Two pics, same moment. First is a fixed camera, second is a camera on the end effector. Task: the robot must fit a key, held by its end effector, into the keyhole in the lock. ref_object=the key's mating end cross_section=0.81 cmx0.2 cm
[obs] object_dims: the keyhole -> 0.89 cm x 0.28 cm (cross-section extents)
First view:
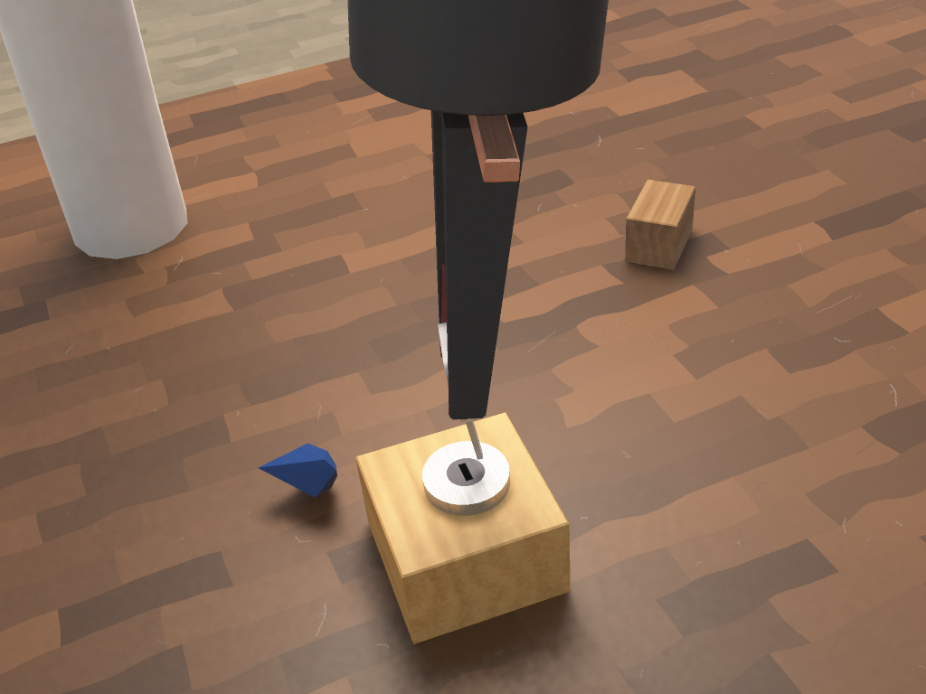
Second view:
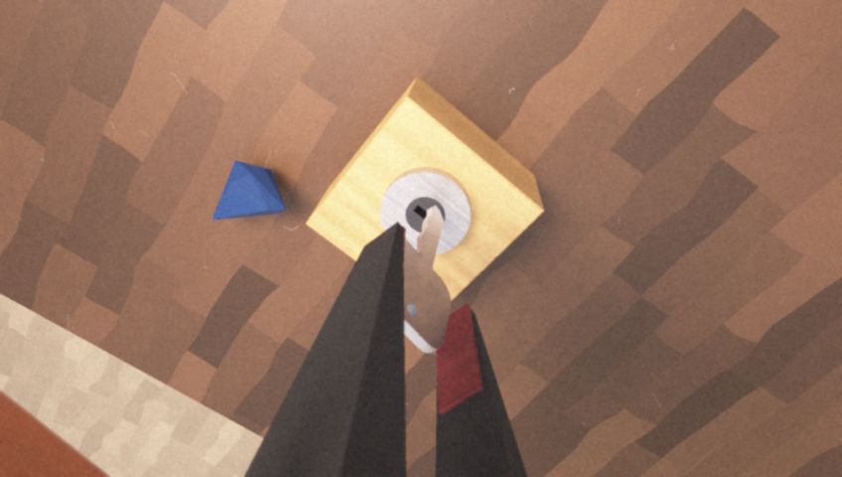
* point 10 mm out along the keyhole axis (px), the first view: (463, 452)
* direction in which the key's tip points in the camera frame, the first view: [0.21, 0.70, 0.68]

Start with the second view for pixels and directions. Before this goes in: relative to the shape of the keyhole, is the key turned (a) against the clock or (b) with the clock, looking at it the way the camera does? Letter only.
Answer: b

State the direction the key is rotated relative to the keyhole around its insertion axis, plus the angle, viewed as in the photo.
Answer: clockwise, 13°
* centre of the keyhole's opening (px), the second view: (425, 215)

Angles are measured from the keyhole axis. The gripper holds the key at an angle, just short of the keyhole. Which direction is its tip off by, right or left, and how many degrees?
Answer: Right, 3 degrees
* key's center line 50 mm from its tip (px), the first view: (450, 360)
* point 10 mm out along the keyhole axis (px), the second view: (422, 227)
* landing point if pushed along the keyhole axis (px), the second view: (436, 203)

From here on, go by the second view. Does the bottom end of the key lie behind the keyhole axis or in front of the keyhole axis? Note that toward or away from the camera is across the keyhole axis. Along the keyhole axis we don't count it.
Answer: in front

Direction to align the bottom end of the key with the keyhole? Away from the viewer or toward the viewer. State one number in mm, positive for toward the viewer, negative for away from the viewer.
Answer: -5.3
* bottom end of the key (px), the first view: (480, 456)

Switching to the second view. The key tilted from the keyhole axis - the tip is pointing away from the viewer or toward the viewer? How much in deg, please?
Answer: toward, 8°
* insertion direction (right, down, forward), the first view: [0.07, 0.77, 0.64]
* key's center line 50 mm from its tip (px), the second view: (409, 306)
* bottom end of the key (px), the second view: (435, 209)
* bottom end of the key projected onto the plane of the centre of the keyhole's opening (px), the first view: (481, 466)
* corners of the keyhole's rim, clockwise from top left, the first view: (458, 464), (465, 462), (473, 479), (466, 481)

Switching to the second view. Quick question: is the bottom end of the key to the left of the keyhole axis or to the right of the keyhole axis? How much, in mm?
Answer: right, 3.0 mm
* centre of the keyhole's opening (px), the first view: (465, 471)
